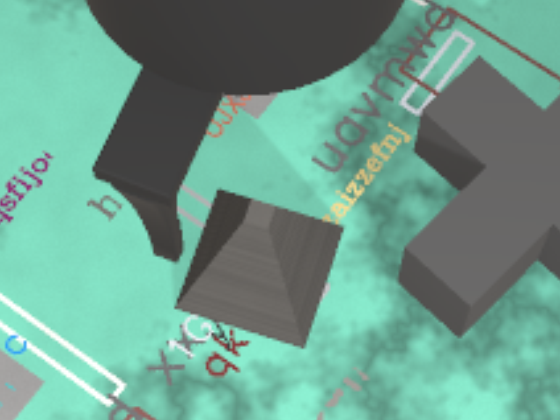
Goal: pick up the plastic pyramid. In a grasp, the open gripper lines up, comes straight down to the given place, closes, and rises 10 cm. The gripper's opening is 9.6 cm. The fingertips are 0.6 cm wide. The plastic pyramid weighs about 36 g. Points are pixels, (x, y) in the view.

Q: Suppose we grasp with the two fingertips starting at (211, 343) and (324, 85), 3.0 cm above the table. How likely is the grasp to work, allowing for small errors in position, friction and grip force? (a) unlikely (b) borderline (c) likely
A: c
